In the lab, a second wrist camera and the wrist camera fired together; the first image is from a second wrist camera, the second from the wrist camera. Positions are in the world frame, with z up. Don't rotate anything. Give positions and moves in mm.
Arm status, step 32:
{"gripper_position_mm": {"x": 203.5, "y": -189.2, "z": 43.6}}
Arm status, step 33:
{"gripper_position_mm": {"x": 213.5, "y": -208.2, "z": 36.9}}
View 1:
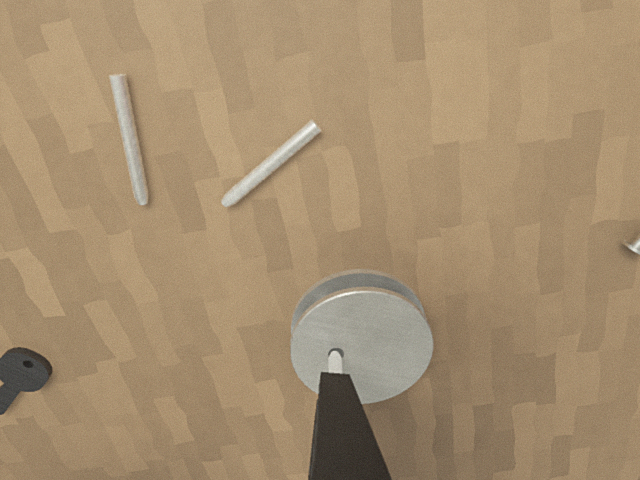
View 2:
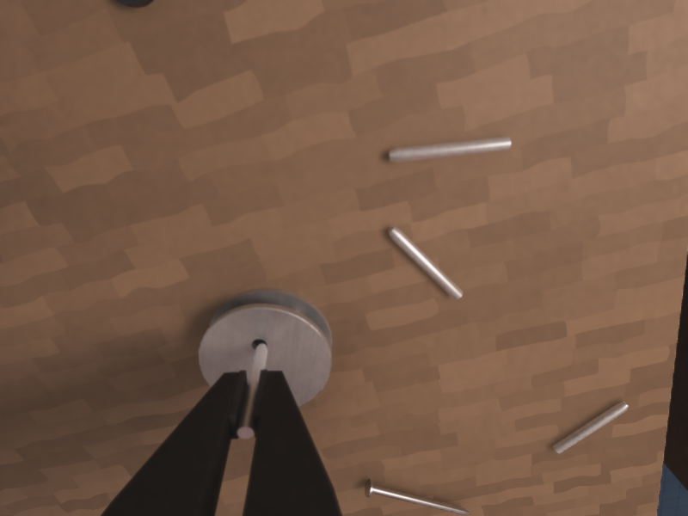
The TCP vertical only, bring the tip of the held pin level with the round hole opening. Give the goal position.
{"x": 213.5, "y": -208.2, "z": 35.1}

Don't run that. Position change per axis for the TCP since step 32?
{"x": 10.0, "y": -19.0, "z": -6.7}

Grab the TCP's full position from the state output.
{"x": 213.5, "y": -208.2, "z": 36.9}
